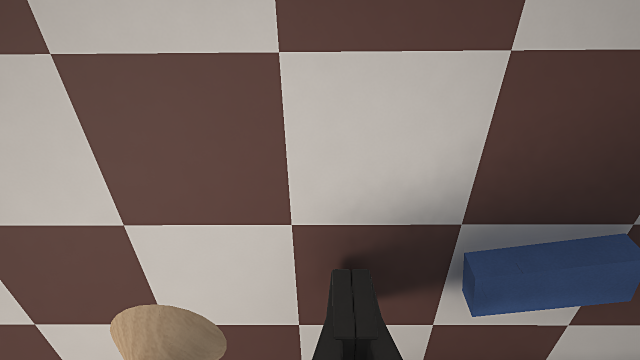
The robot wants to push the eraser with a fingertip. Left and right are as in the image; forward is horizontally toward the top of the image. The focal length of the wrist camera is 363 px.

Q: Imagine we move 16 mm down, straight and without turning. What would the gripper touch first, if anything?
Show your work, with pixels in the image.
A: Path of the gripper's tip: (349, 290) to (347, 259)
Height above the table: 5 mm to -11 mm
After 6 mm, a finger hits the table at (366, 258).
Answer: The table

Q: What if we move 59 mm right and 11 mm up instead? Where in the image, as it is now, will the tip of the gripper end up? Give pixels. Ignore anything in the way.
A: (515, 316)

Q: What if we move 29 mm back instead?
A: (347, 333)
